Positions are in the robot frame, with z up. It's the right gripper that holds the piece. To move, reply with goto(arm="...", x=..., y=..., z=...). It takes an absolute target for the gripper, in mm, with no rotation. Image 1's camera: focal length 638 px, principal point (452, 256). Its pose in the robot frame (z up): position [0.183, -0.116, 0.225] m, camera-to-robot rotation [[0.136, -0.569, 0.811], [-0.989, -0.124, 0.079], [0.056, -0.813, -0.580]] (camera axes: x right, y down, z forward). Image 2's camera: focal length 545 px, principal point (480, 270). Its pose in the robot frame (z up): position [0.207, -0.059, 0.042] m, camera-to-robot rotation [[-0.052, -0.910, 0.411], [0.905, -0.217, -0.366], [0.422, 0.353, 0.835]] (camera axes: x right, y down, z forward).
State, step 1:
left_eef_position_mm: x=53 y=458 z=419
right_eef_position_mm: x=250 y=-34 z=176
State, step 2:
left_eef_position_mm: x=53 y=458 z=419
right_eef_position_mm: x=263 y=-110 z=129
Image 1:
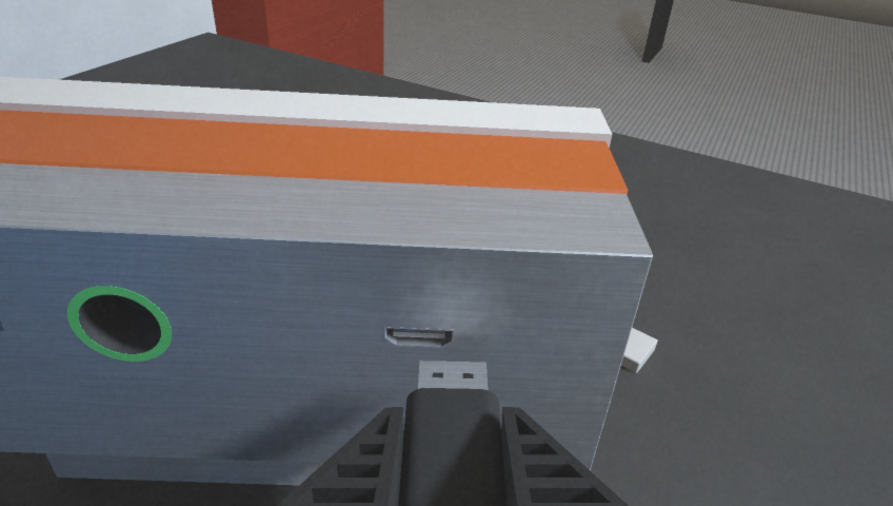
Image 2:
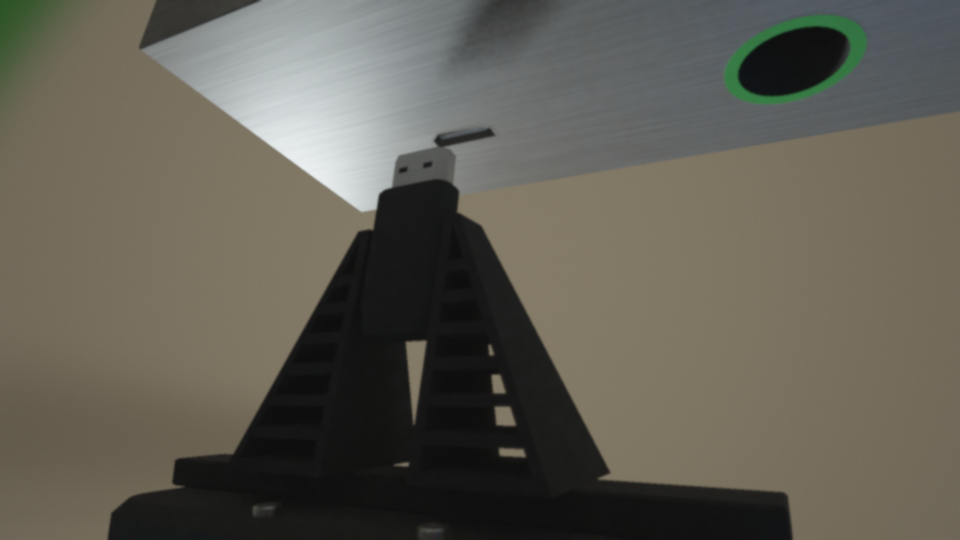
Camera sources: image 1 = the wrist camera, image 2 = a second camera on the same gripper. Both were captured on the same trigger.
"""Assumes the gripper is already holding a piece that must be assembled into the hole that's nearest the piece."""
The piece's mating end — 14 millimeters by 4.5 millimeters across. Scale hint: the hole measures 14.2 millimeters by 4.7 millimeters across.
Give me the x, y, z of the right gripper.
x=263 y=-110 z=129
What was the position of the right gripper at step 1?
x=250 y=-34 z=176
